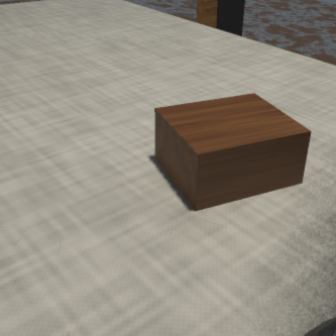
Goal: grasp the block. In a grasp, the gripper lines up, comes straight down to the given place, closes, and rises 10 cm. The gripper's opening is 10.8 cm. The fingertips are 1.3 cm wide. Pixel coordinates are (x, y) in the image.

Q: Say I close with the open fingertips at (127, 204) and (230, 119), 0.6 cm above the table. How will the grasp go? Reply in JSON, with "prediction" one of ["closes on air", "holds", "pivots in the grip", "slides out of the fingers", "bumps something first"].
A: {"prediction": "slides out of the fingers"}
